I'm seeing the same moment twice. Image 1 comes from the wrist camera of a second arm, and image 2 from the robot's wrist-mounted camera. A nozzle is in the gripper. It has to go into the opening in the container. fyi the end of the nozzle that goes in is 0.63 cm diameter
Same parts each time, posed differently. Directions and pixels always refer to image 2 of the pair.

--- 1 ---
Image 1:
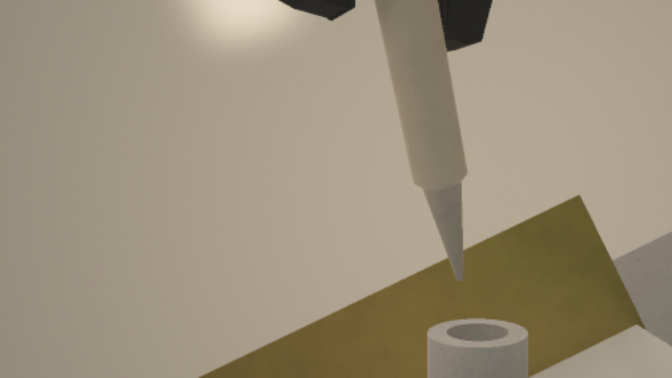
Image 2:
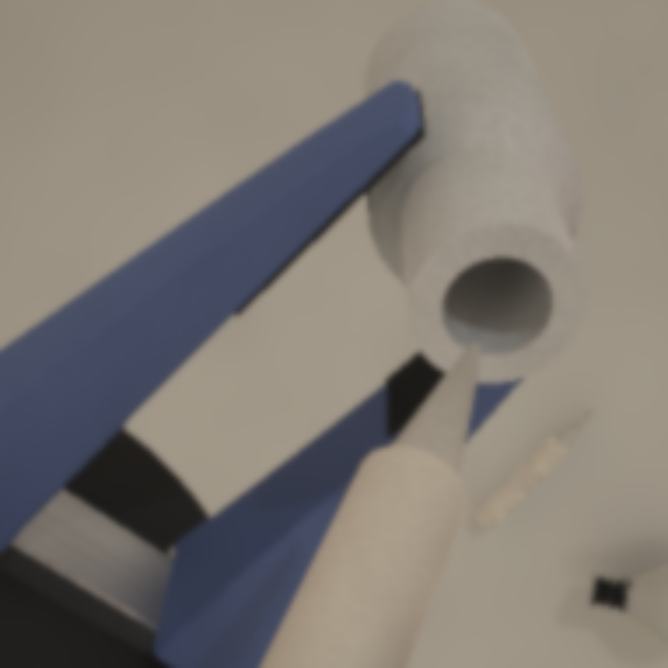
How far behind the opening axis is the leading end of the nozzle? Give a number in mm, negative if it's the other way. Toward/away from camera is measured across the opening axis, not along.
-1.8
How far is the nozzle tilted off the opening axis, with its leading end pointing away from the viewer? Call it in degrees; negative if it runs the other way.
-1.4
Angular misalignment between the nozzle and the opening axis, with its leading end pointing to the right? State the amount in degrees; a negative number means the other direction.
20.9
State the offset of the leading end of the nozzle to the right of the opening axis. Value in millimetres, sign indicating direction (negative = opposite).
-2.7
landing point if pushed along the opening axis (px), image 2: [465, 297]

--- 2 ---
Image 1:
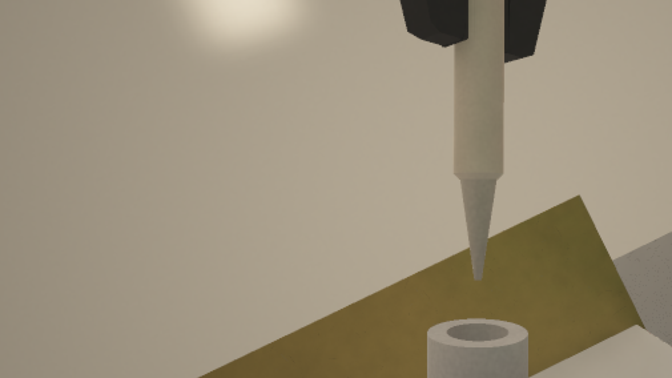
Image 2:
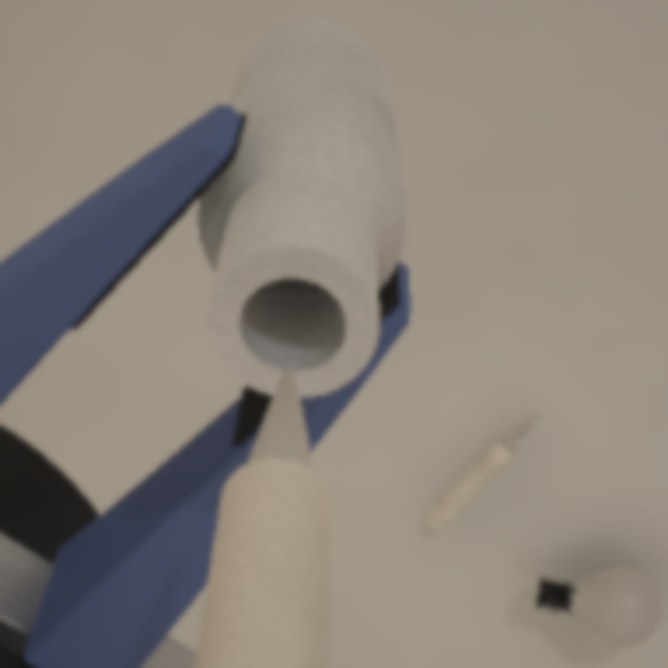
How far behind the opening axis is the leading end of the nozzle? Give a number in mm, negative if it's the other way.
0.0
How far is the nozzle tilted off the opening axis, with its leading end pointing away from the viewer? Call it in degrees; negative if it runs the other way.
0.0
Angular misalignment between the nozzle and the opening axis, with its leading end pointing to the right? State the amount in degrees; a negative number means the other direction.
0.0
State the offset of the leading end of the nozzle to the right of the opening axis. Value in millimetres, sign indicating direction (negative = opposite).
0.0
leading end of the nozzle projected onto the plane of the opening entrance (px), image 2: [293, 326]

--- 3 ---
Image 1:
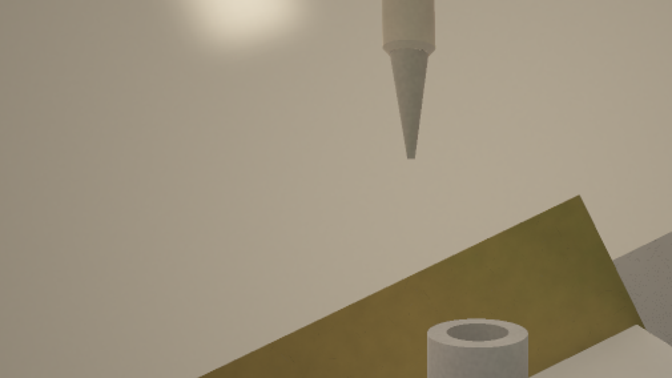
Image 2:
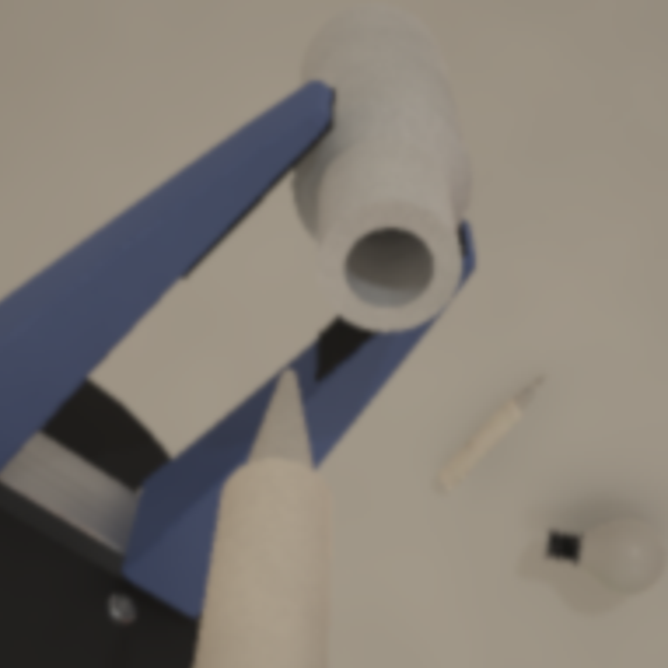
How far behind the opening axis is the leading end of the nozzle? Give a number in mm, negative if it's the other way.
-5.0
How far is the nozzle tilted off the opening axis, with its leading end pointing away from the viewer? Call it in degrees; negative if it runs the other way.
1.4
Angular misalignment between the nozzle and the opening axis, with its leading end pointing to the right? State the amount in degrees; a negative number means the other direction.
0.8
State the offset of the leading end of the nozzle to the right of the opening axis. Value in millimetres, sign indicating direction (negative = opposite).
-10.5
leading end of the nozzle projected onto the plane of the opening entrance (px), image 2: [297, 230]

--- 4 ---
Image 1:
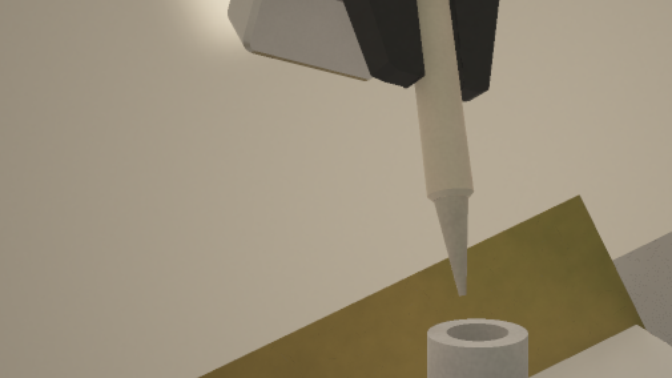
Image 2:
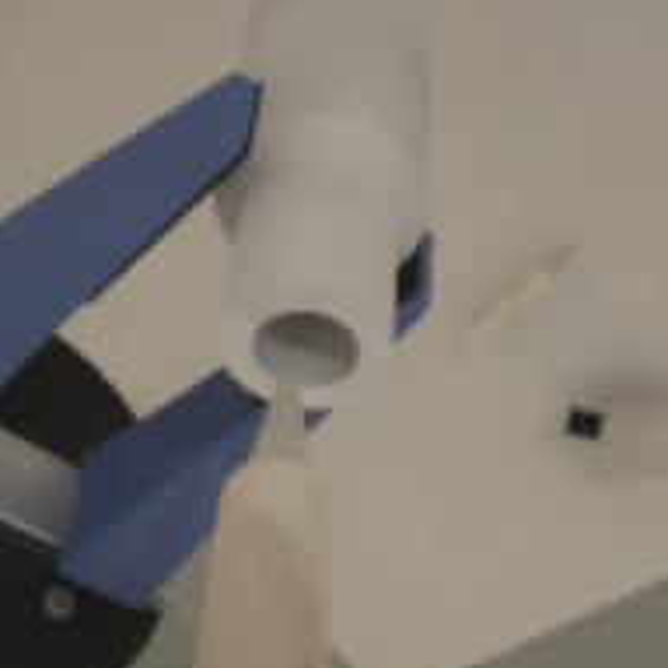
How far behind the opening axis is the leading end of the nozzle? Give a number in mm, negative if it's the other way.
-2.6
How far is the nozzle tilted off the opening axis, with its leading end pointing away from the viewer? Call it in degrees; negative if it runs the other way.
14.4
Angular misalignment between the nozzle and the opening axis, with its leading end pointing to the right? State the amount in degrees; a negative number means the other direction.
-1.0
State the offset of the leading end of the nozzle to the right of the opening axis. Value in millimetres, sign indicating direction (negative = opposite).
-1.3
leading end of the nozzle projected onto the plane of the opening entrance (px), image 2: [294, 330]
